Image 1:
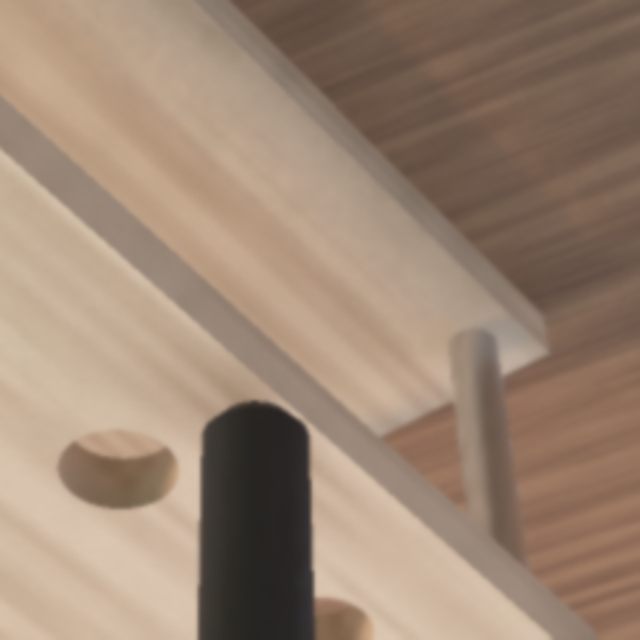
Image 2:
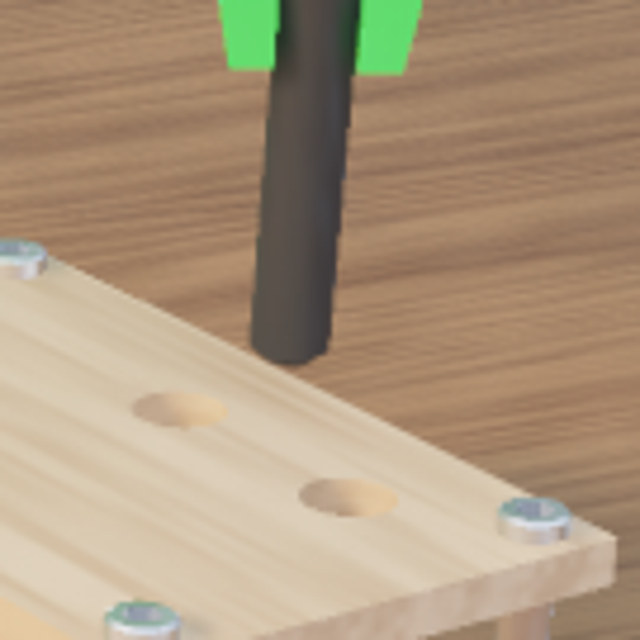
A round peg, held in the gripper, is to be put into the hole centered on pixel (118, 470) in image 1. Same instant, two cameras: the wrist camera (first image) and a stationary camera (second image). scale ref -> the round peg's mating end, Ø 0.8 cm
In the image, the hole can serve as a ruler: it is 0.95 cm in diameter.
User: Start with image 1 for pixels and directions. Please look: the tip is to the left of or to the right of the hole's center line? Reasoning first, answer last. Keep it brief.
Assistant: Tip at [255, 420], hole at [118, 470]
Gap along the axis ≈ 2.7 mm
Pushed straight in, it lands at [255, 390]
Its miss has a component of 134.0 px right
Scale that way ≈ 13.15 px/mm
Offset = 134.0 / 13.15 = 10.2 mm
So: Right
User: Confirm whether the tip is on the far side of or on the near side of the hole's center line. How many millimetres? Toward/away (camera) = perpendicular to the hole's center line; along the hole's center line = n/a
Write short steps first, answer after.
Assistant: Image 1: tip at [255, 420], hole at [118, 470]
Image 2: tip at [288, 354], hole at [179, 409]
Let g be the gap along the axis, d the offset away from image 1's camera, and s the offset to the right in image 1
s ≈ 10.2 mm
In image 1 it looks -3.9 mm out along the axis: 0.8 g + 0.6 d - 0.02 s = -3.9
In image 2 it looks 6.0 mm out along the axis: 0.93 g - 0.37 d = 6.0
Solving: g = 2.6 mm, d = -9.6 mm
So: Near side, 9.6 mm
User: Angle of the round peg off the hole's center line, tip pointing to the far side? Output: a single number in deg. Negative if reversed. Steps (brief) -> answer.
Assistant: If it were straight, the round peg would be seen about 51° from end-on
It's seen about 58° from end-on
Its rear end leans 58 - 51 = 7° to the far side, so its tip points to the near side
So: -7
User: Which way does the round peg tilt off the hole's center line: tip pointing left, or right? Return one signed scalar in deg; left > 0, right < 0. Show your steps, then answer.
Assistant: Tip at [255, 420]
10 mm back along its center line: [256, 552]
If it were straight, that would be at [255, 542]
The difference has a component of 1.0 px right
At about 14.45 px/mm, that's 1.0 / 14.45 = 0.1 mm
Its rear end leans asin(0.1 / 10) = 1° that way, so its tip points left
So: 1
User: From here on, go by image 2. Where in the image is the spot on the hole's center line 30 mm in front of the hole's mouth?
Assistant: [198, 116]
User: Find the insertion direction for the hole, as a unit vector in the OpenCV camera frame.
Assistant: [0.01, 0.89, 0.46]
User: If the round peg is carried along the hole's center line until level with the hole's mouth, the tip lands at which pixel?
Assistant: [286, 379]
